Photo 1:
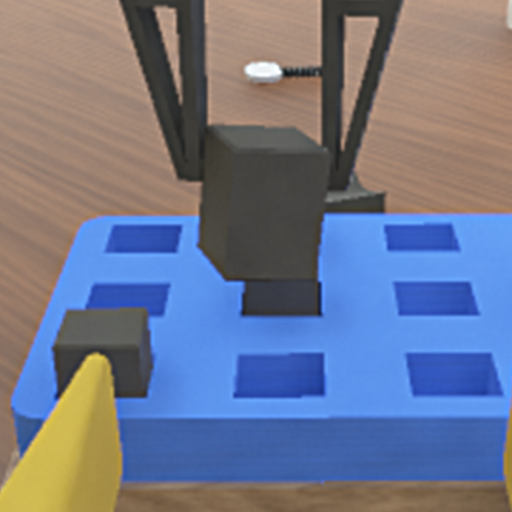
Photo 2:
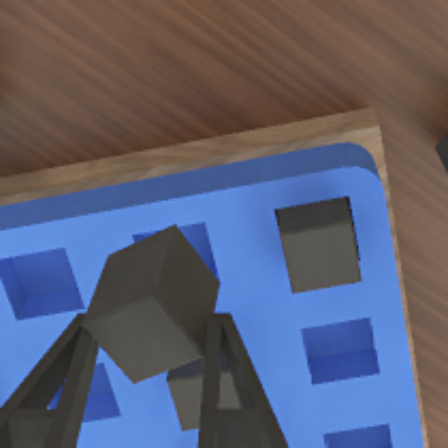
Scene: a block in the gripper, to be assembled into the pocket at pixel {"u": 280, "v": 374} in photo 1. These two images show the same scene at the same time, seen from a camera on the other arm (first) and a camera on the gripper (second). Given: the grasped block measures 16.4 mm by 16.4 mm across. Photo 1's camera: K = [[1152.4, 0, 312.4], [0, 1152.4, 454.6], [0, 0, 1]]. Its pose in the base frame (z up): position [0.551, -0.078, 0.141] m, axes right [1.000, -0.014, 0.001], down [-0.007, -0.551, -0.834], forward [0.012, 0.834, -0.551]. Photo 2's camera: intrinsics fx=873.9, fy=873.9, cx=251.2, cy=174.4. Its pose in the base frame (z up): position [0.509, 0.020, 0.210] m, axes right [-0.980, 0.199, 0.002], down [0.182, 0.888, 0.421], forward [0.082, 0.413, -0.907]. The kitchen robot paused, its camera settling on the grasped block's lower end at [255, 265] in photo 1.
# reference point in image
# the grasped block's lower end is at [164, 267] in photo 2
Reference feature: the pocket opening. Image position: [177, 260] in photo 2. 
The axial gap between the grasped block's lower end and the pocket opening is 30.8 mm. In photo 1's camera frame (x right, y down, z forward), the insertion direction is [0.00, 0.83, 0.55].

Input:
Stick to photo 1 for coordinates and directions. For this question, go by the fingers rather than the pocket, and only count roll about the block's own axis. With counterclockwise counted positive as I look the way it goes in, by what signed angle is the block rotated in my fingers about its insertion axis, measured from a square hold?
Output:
31.5°
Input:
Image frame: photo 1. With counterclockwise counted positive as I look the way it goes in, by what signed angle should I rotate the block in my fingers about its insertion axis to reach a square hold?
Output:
-31.5°
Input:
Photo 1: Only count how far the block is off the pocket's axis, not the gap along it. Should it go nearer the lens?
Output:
No
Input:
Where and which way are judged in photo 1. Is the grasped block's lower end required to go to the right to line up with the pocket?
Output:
Yes
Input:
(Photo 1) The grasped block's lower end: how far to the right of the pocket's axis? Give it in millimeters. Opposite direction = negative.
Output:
-4.2
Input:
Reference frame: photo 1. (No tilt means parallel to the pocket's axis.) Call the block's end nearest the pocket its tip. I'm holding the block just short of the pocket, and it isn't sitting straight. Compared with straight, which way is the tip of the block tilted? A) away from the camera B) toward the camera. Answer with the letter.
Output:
B
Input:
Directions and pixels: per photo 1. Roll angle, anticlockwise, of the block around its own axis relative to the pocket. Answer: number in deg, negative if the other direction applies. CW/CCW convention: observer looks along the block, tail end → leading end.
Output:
19.6
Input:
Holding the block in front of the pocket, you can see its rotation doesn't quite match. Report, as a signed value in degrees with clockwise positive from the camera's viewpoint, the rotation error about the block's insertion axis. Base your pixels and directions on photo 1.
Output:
-19.6 degrees
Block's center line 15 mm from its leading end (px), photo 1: [263, 179]
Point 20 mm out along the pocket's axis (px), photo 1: [278, 282]
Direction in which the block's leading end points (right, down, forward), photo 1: [-0.12, 0.88, 0.46]
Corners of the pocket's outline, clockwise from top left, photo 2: [131, 235], [204, 221], [221, 284], [150, 297]
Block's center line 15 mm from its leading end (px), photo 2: [150, 316]
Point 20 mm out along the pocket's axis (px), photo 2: [170, 306]
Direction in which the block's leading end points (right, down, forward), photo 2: [0.09, -0.52, 0.85]
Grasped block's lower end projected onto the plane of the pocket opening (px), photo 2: [176, 199]
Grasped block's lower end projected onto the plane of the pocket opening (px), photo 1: [259, 417]
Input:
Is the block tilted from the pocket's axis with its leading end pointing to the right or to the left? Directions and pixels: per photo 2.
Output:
Right
